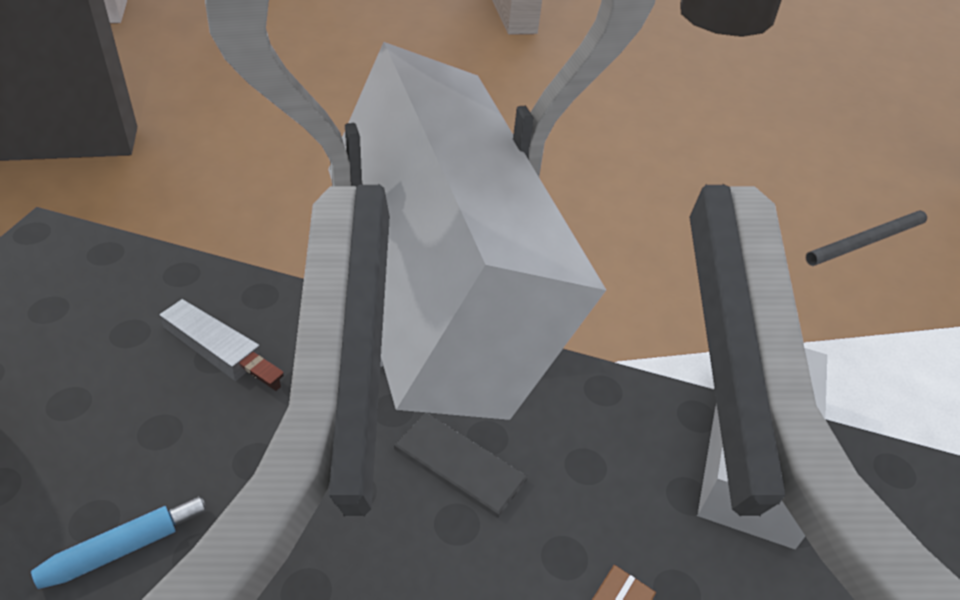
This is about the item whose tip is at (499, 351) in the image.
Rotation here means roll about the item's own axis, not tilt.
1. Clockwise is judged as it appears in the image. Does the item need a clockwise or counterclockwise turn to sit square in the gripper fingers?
counterclockwise
